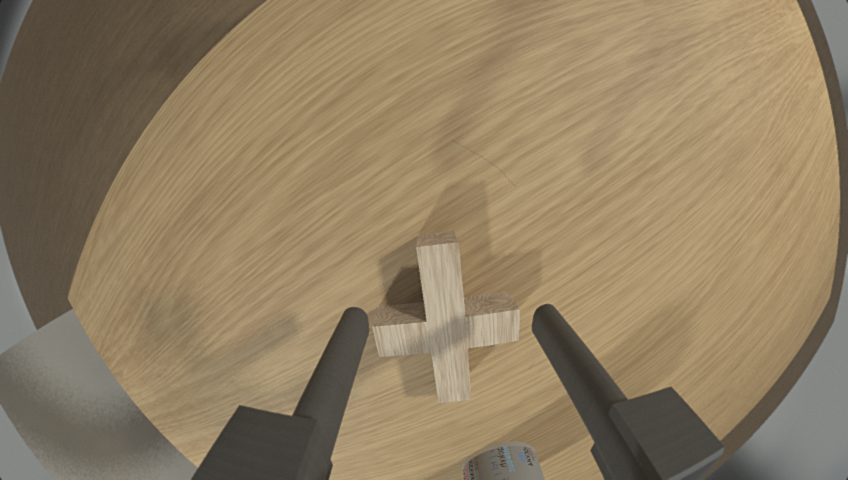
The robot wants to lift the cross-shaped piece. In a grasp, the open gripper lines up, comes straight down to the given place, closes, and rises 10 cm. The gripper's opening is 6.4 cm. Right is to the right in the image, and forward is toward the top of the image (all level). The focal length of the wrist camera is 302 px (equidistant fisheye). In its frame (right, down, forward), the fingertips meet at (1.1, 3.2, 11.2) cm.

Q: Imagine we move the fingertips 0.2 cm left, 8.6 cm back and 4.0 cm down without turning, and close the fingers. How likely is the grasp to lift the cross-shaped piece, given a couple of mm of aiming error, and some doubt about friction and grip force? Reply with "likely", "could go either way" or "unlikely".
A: unlikely
